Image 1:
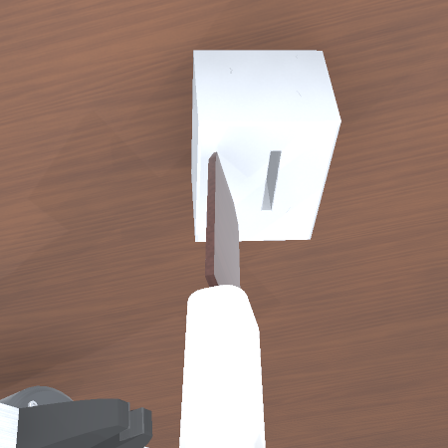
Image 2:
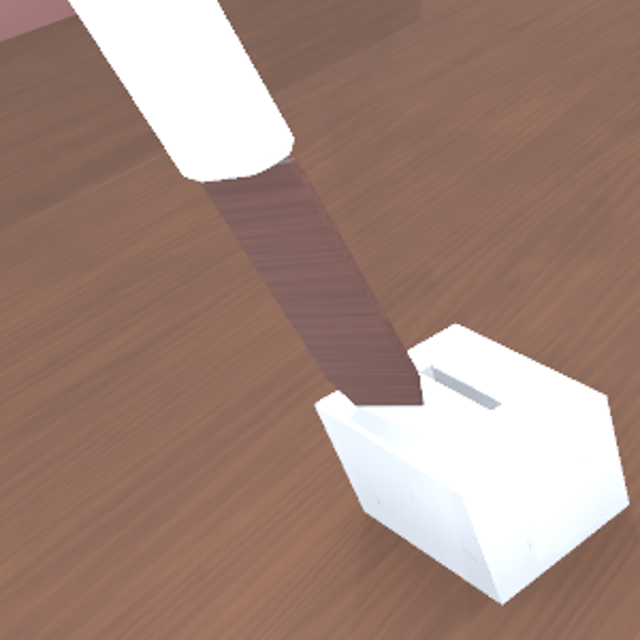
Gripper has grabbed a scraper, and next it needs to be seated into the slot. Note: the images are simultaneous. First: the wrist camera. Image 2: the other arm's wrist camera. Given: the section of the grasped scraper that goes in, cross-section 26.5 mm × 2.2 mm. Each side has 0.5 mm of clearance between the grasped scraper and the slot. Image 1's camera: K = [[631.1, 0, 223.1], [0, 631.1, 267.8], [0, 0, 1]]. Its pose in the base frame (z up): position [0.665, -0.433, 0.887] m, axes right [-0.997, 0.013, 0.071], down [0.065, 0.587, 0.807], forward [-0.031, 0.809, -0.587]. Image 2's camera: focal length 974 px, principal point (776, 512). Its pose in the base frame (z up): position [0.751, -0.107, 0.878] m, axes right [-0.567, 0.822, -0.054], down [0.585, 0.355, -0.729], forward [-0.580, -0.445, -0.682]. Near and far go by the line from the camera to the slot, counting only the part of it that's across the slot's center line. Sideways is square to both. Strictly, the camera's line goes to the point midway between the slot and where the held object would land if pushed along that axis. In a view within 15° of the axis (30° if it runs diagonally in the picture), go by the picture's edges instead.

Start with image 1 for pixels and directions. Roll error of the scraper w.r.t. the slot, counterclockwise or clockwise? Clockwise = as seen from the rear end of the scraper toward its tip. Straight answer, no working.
Counterclockwise
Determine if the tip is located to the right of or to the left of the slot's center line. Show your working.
Tip at (224, 178), slot at (271, 183)
Gap along the axis ≈ 2.4 mm
Pushed straight in, it lands at (223, 173)
Its miss has a component of 45.8 px left
Scale that way ≈ 3.12 px/mm
Offset = 45.8 / 3.12 = 14.7 mm
Answer: Left
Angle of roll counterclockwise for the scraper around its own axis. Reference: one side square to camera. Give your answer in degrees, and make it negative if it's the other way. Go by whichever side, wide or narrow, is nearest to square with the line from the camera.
15
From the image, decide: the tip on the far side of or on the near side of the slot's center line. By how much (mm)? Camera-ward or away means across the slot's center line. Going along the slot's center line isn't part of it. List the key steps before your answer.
Image 1: tip at (224, 178), slot at (271, 183)
Image 2: tip at (389, 404), slot at (459, 386)
Let g be the gap along the axis, d the offset away from image 1's camera, and s the offset to the right in image 1
s ≈ -14.7 mm
In image 1 it looks -3.7 mm out along the axis: 0.73 g + 0.68 d + 0.03 s = -3.7
In image 2 it looks 0.3 mm out along the axis: 0.84 g - 0.42 d + 0.33 s = 0.3
Solving: g = 2.4 mm, d = -7.4 mm
Answer: Near side, 7.4 mm
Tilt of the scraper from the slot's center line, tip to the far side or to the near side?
Far side
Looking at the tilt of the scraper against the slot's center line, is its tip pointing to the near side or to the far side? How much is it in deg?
Far side, 11 degrees
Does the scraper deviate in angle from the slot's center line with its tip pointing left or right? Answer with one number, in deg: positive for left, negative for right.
-3
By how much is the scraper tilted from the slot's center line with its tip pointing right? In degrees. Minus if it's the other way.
3
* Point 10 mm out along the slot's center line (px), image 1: (274, 206)
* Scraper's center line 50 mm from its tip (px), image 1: (224, 292)
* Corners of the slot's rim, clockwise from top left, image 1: (270, 151), (281, 151), (271, 211), (261, 211)
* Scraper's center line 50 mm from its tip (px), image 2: (264, 200)
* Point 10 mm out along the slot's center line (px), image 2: (447, 351)
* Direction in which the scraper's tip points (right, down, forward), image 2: [0.24, 0.74, 0.63]
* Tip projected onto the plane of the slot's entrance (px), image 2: (392, 413)
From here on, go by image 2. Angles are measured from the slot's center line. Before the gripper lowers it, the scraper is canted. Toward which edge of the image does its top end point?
Left
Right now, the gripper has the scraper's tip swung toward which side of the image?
Right
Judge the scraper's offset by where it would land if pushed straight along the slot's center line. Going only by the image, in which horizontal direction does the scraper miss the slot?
Leftward
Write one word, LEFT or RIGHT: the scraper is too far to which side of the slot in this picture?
LEFT
